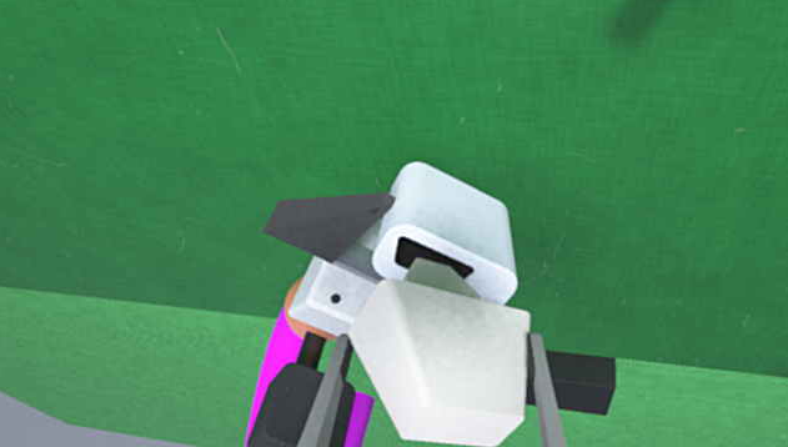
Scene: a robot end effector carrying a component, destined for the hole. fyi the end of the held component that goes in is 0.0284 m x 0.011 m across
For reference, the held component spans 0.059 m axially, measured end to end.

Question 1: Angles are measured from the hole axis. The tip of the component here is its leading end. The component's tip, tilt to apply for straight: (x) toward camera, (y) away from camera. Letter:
y
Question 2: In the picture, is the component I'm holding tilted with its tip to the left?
Yes
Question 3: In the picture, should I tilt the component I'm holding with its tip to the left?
No
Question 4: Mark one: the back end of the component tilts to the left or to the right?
right
